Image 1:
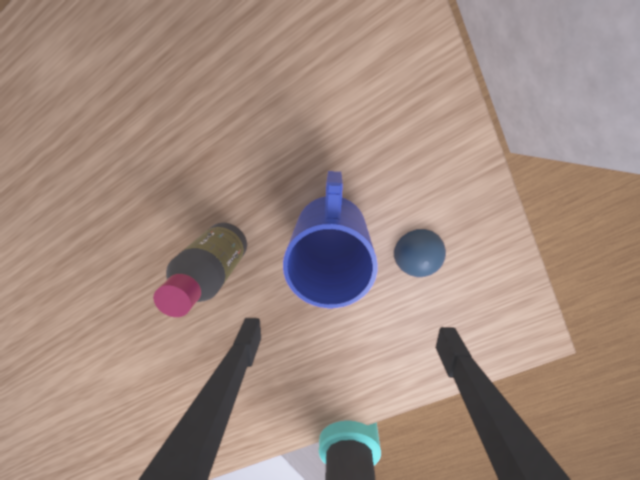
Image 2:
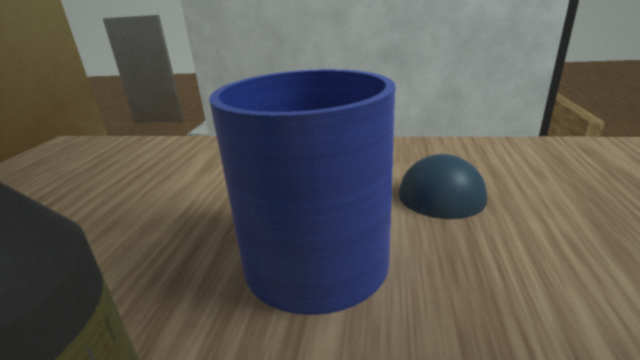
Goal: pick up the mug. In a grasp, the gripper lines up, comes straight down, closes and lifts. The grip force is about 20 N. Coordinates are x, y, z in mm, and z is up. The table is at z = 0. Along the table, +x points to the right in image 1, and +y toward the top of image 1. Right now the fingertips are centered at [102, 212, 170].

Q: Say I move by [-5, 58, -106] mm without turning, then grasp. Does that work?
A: Yes

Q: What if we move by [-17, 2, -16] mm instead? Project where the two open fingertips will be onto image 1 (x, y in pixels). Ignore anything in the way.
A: [237, 304] and [396, 312]

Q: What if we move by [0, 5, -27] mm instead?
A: [271, 291] and [422, 297]

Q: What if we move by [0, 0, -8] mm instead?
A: [264, 319] and [432, 327]

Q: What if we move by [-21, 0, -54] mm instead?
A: [249, 274] and [378, 280]

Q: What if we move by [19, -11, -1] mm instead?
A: [300, 345] and [472, 354]

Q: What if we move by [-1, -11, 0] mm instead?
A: [261, 345] and [432, 354]

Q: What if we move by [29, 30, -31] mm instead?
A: [321, 249] and [480, 255]

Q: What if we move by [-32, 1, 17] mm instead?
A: [182, 350] and [376, 360]
